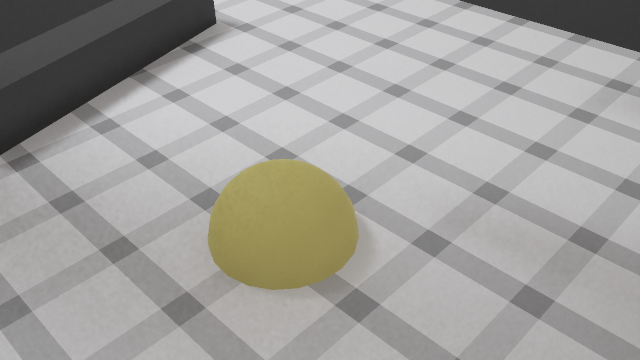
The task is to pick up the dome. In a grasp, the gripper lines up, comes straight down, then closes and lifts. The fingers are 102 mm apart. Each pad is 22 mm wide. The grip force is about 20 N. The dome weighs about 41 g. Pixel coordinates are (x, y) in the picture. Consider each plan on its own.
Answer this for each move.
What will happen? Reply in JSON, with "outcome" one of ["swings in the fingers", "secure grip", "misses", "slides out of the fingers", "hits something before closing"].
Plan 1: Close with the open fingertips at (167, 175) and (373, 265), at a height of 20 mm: {"outcome": "slides out of the fingers"}
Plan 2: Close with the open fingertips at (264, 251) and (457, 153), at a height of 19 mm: {"outcome": "hits something before closing"}
